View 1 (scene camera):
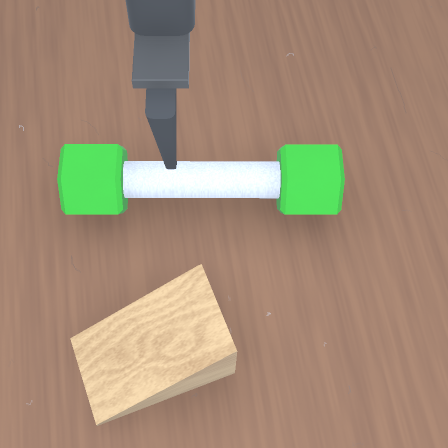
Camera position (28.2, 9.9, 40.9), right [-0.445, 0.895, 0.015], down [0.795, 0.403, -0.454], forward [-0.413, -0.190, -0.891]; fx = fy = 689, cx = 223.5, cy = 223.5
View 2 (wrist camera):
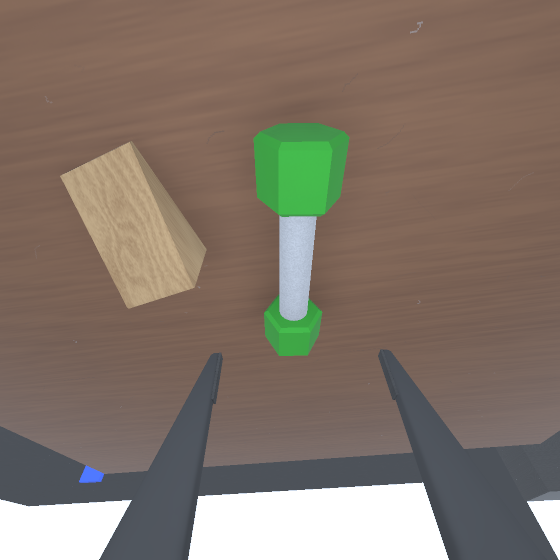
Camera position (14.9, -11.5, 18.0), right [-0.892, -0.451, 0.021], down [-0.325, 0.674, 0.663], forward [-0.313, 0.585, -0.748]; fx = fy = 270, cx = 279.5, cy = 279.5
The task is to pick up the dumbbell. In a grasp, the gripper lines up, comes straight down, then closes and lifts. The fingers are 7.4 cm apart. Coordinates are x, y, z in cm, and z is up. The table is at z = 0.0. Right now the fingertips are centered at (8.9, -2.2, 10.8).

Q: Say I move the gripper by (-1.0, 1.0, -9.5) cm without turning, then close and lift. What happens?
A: It's held firmly, and lifts cleanly.

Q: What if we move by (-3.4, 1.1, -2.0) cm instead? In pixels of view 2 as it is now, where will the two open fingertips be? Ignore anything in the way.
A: (276, 349) and (401, 347)

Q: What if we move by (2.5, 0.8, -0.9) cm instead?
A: (170, 336) and (323, 333)

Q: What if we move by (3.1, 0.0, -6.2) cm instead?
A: (187, 253) and (309, 251)

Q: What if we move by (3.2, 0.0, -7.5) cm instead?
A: (190, 241) and (305, 239)

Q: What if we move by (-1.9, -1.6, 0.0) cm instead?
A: (274, 347) and (434, 344)

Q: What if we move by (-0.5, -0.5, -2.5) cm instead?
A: (241, 312) and (378, 310)
